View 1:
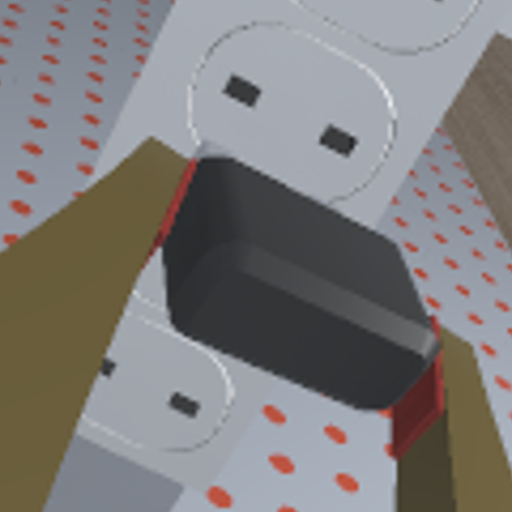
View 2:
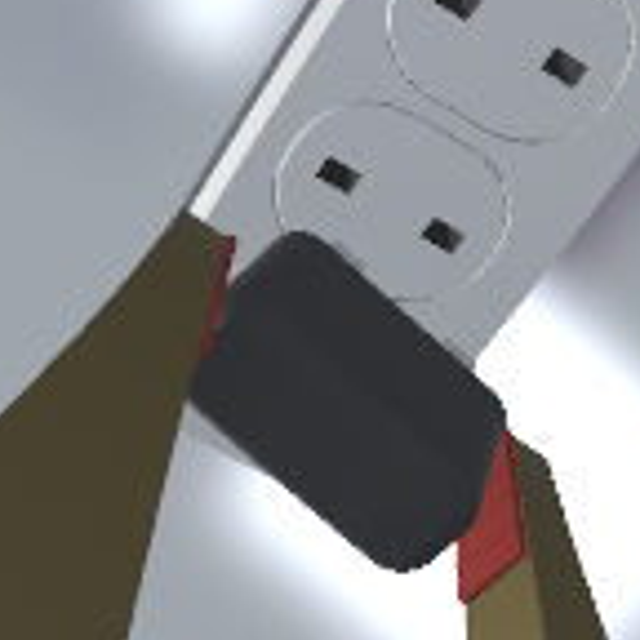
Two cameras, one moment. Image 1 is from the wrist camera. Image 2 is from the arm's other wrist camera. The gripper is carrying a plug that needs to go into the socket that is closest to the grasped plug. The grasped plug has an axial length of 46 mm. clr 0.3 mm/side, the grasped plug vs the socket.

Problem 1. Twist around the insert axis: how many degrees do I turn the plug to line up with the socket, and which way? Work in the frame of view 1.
7°, counterclockwise

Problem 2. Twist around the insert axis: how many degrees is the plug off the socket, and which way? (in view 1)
7°, clockwise

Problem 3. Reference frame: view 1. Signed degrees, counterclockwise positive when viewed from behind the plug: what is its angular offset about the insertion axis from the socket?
-7

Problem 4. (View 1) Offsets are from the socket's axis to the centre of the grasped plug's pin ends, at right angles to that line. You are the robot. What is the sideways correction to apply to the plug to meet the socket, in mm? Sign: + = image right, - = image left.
+1.2 mm

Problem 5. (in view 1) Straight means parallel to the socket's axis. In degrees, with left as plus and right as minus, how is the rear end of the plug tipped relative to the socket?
-15°

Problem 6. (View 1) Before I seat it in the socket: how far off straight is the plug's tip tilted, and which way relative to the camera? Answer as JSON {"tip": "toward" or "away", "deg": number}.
{"tip": "toward", "deg": 5}

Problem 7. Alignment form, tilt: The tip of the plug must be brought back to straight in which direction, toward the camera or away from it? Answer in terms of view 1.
The tip must be brought back 5° away from the camera.
